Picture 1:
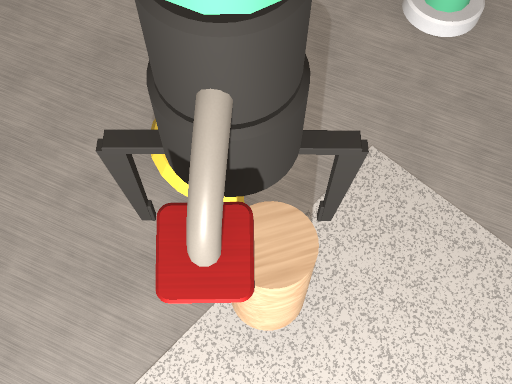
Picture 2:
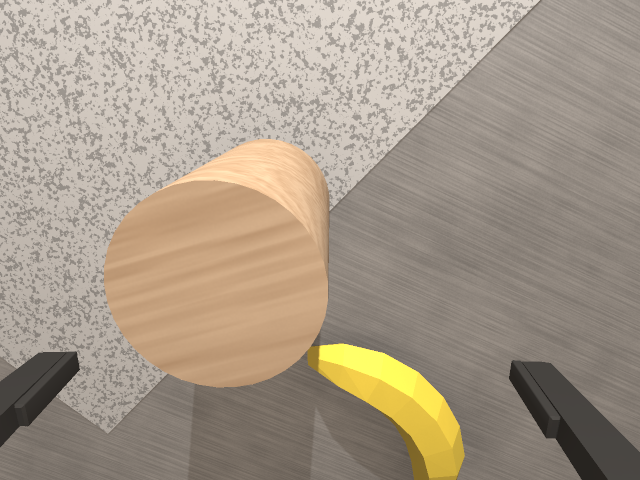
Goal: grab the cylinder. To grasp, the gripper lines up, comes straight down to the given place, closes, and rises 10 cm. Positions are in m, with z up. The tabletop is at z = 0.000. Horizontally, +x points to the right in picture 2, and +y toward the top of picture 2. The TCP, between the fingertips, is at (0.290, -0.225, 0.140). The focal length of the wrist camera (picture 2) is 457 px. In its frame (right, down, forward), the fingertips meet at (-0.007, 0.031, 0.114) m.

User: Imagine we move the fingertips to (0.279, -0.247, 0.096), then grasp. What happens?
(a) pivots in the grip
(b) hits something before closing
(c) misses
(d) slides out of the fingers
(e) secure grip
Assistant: d

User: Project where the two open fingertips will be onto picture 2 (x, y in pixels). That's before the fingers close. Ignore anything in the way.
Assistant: (123, 345) and (423, 351)

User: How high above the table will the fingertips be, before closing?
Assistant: 0.096 m
